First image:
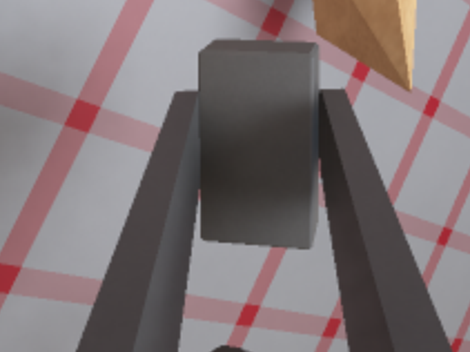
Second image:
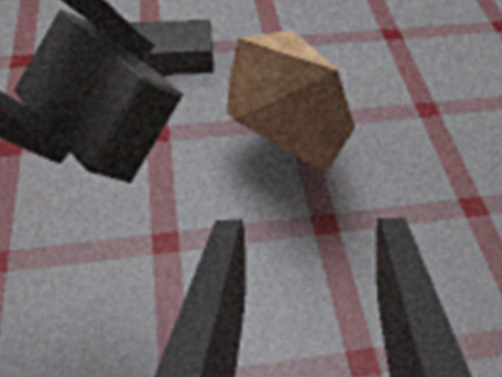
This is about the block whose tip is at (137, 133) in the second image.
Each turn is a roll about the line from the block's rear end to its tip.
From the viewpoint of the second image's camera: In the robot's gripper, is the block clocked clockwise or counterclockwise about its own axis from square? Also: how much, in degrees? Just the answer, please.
11° counterclockwise
